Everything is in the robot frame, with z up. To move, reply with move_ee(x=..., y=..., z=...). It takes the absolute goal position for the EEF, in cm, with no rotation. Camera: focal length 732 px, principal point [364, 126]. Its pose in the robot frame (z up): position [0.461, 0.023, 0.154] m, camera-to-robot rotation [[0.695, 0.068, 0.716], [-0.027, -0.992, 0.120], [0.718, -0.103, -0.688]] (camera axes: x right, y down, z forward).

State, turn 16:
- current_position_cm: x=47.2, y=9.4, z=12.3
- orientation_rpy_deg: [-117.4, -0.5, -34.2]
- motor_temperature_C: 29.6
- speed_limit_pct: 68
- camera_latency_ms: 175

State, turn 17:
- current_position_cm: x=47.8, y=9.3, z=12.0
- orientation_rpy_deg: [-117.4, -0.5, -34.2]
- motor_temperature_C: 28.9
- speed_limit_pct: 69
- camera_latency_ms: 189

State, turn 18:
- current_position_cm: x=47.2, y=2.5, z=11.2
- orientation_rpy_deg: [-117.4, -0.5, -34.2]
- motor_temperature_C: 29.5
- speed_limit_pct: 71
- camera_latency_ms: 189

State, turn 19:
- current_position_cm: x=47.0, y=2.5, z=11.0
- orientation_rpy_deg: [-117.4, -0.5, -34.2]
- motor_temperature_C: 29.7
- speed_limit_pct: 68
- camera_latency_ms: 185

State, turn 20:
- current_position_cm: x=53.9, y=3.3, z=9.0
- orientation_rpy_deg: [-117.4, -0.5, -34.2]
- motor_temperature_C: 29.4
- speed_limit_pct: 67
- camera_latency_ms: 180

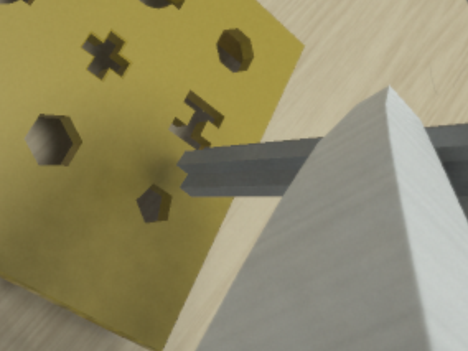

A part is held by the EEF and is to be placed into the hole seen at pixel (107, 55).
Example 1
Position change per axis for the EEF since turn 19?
x=6.9, y=0.8, z=-2.0
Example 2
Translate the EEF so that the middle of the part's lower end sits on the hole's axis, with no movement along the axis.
move_ee(x=52.7, y=5.7, z=9.0)
